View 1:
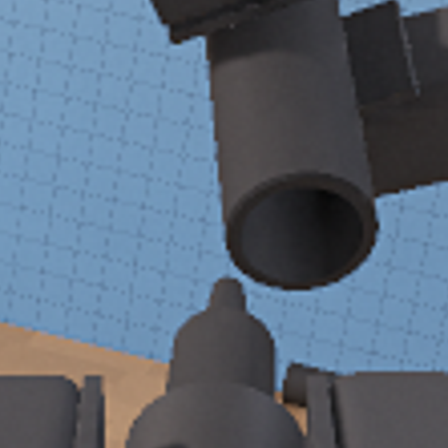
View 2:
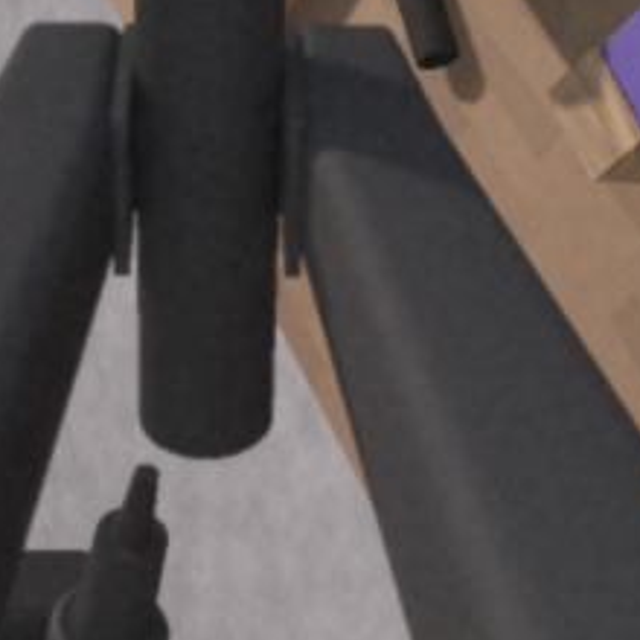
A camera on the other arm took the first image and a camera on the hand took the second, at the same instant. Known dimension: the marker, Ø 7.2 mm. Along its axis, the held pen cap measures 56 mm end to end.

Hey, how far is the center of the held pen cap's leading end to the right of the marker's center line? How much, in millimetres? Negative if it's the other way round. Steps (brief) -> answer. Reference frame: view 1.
Leading end at (302, 235), marker at (228, 290)
Gap along the axis ≈ 10.0 mm
Pushed straight on, it lands at (300, 313)
Its miss has a component of 73.6 px to the right
Scale that way ≈ 15.23 px/mm
Offset = 73.6 / 15.23 = 4.8 mm
So: 4.8
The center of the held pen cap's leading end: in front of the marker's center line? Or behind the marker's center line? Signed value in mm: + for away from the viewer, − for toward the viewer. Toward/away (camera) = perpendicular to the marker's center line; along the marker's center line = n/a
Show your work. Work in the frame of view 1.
View 1: leading end at (302, 235), marker at (228, 290)
View 2: leading end at (206, 417), marker at (147, 472)
Let g be the gap along the axis, d the offset away from view 1's camera, and s the offset to the right in view 1
s ≈ 4.8 mm
In view 1 it looks 4.2 mm out along the axis: 0.53 g - 0.85 d + 0.03 s = 4.2
In view 2 it looks 5.1 mm out along the axis: 0.74 g + 0.32 d - 0.58 s = 5.1
Solving: g = 10.0 mm, d = 1.5 mm
So: 1.5
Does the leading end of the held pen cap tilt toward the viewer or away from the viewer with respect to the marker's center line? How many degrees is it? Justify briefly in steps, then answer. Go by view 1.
Leading end at (302, 235)
20 mm back along its center line: (278, 68)
If it were straight, that would be at (304, 104)
The difference has a component of 37.2 px toward the viewer
At about 11.68 px/mm, that's 37.2 / 11.68 = 3.2 mm
Its back end leans asin(3.2 / 20) = 9° that way, so its leading end points away from the viewer
So: Away, 9 deg
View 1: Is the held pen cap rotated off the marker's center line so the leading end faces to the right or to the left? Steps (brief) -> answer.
Leading end at (302, 235)
20 mm back along its center line: (278, 68)
If it were straight, that would be at (304, 104)
The difference has a component of 27.4 px to the left
At about 13.0 px/mm, that's 27.4 / 13.0 = 2.1 mm
Its back end leans asin(2.1 / 20) = 6° that way, so its leading end points to the right
So: Right
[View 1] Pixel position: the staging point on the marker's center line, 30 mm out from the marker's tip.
(242, 84)
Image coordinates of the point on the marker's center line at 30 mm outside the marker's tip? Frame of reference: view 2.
(216, 177)
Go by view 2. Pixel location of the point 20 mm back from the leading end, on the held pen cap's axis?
(208, 202)
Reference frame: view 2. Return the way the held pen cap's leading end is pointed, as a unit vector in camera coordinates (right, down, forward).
[-0.02, 0.92, 0.40]
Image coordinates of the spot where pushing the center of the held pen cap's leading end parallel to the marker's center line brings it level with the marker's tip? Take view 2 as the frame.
(182, 511)
